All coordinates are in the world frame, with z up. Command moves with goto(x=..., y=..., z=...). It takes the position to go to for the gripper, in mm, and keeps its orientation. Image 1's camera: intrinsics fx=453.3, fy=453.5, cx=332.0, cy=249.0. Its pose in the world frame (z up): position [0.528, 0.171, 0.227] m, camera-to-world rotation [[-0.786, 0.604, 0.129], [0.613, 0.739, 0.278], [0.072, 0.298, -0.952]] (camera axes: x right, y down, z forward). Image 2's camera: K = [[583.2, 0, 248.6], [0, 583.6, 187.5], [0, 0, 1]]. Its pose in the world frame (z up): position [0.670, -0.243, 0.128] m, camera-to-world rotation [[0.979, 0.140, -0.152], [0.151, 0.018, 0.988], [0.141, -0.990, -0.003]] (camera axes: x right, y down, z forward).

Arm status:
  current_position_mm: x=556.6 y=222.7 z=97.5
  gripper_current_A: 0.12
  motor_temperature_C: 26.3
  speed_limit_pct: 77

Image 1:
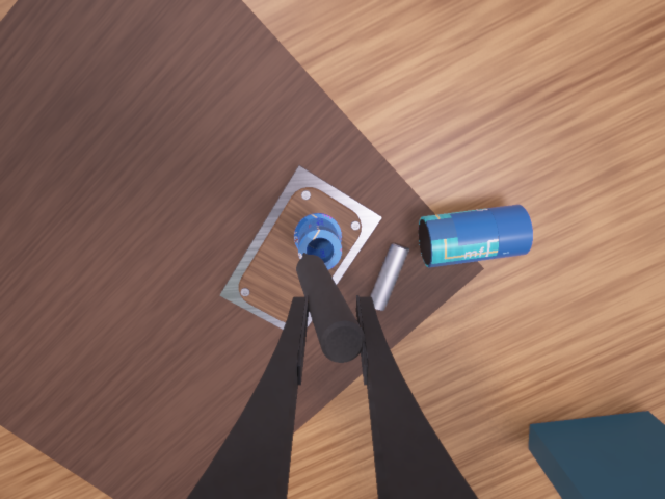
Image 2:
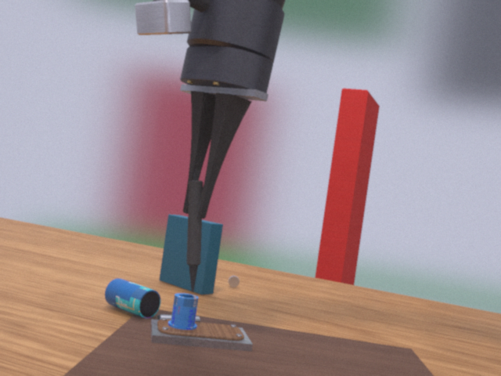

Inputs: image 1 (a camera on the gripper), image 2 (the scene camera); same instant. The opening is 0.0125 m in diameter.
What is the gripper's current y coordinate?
222.7
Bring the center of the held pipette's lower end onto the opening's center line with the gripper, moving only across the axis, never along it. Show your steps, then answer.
Now at x=556.6 y=222.7 z=97.5
Move by x=-5.6 y=4.6 z=0.0
x: 556.6 - 5.6 = 551.0
y: 222.7 + 4.6 = 227.3
z: 97.5 + 0.0 = 97.5
=> goto(x=551.0, y=227.3, z=97.5)
